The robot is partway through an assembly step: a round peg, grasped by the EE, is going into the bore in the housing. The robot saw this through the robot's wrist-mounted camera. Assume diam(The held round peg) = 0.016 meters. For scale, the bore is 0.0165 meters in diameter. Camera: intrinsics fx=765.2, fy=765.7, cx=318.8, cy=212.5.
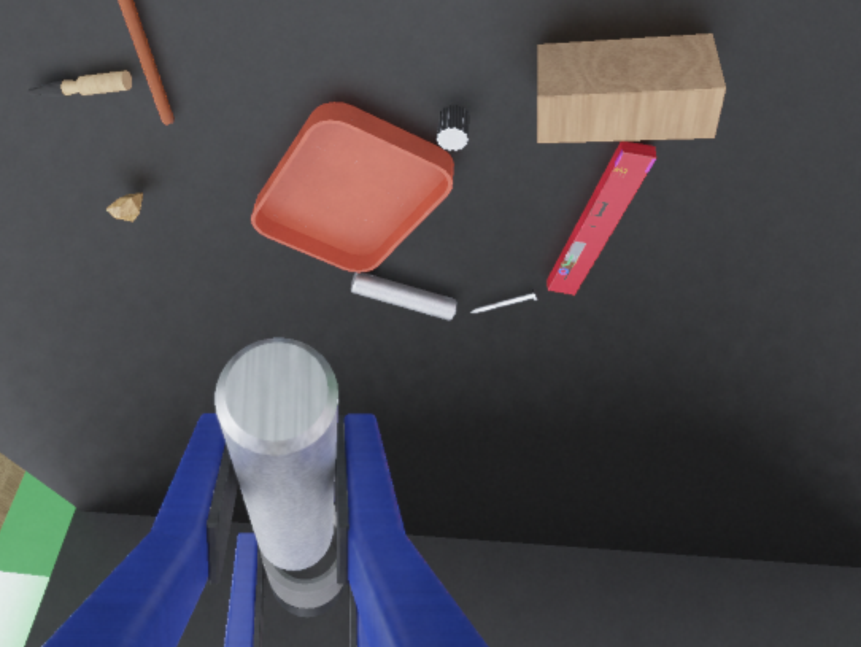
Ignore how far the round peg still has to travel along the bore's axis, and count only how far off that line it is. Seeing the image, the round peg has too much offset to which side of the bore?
The left

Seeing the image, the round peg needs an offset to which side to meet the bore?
The right

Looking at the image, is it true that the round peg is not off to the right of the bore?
Yes

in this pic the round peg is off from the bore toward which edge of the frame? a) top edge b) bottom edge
b

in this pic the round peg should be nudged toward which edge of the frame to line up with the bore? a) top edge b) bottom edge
a

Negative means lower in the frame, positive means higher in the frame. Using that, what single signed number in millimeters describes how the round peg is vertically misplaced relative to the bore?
-4 mm
